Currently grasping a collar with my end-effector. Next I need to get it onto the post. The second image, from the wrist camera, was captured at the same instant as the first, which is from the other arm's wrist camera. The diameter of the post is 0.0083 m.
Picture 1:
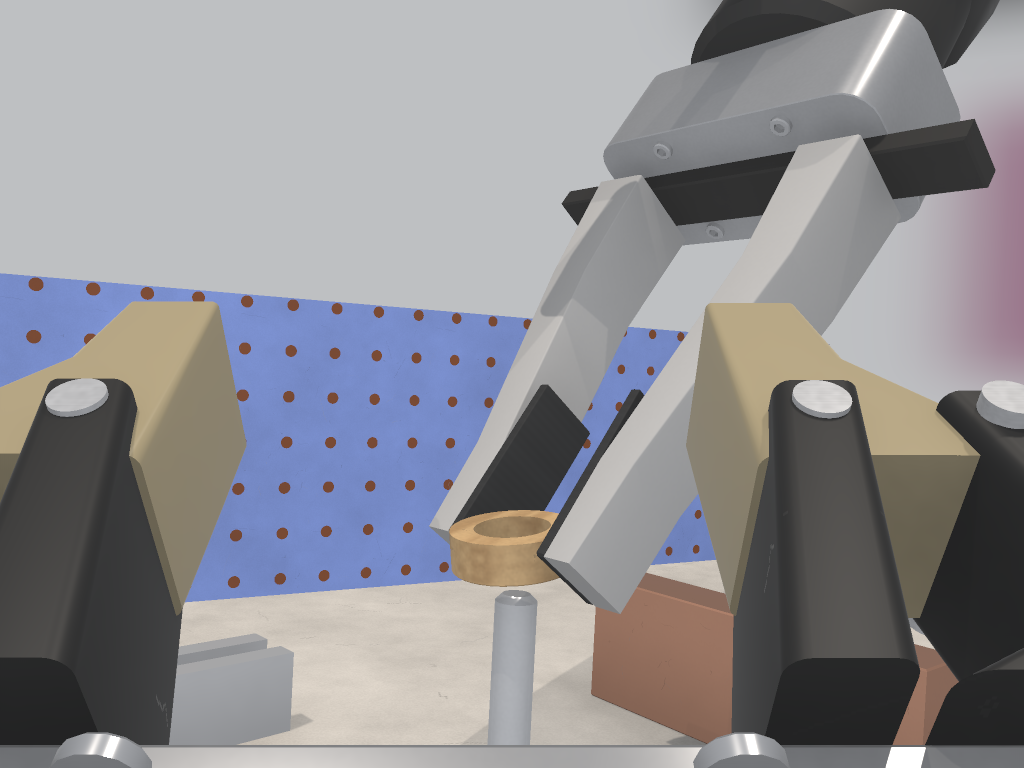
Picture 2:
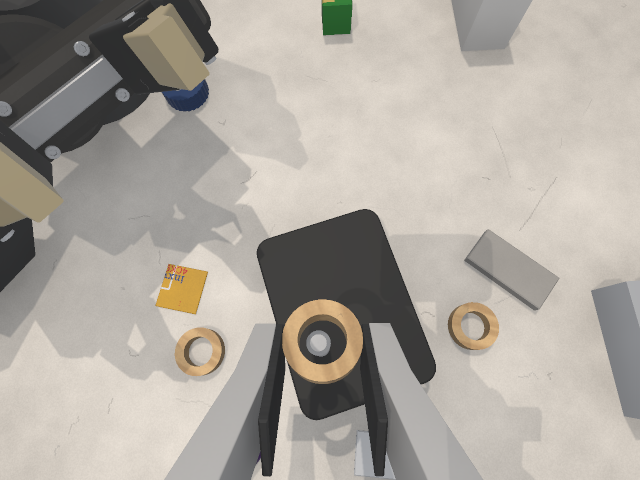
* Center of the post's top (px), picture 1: (516, 593)
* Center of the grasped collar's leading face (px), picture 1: (514, 565)
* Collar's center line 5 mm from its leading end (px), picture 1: (513, 541)
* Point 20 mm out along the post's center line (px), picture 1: (521, 491)
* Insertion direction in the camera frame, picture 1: [-0.05, 1.00, 0.02]
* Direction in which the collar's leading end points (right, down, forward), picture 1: [0.05, 0.99, 0.12]
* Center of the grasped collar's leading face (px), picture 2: (322, 343)
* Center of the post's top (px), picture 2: (318, 342)
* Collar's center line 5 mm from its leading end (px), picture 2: (322, 340)
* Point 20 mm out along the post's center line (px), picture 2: (316, 340)
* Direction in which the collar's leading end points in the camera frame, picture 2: [0.03, 0.43, 0.90]
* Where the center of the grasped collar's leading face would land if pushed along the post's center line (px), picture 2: (323, 344)
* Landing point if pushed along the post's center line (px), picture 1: (513, 591)
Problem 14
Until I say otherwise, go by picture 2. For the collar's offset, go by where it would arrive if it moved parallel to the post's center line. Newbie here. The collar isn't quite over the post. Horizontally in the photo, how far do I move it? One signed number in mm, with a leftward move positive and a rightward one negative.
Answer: +1.6 mm
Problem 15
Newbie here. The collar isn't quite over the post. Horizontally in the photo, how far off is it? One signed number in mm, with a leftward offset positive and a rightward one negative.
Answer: -1.6 mm
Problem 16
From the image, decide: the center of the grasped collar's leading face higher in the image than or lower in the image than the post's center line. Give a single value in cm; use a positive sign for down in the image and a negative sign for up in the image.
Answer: 0.04
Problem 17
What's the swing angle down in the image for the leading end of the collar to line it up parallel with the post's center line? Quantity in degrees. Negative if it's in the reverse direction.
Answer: -9
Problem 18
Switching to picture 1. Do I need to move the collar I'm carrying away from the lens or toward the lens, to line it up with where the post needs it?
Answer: I need to move it toward the lens.
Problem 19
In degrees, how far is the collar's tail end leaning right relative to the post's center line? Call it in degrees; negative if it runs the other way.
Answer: -6
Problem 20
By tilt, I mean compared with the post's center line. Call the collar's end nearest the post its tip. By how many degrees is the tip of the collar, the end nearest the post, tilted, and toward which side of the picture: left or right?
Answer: 6° to the right
